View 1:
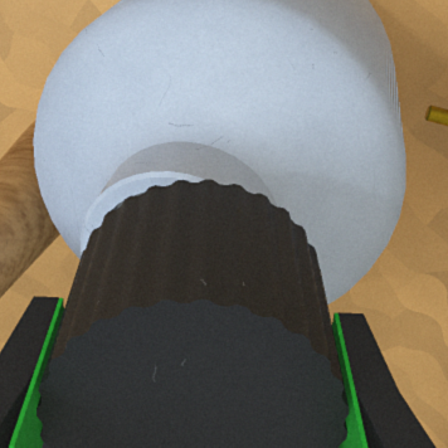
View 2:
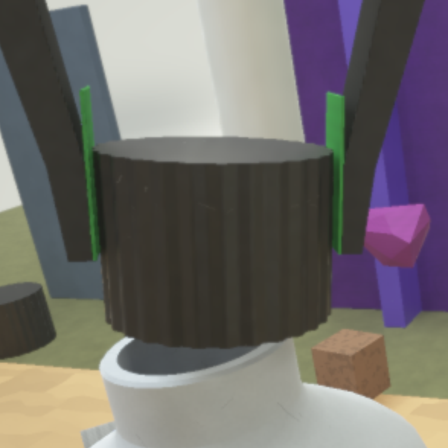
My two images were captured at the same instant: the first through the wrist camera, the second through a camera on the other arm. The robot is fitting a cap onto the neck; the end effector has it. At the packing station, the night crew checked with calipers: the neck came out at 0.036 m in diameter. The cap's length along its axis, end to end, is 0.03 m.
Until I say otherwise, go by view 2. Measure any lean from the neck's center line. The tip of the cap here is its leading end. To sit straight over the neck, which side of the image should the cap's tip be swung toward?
Right

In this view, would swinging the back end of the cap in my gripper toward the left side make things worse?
No

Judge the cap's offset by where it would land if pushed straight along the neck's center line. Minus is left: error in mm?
5.8 mm
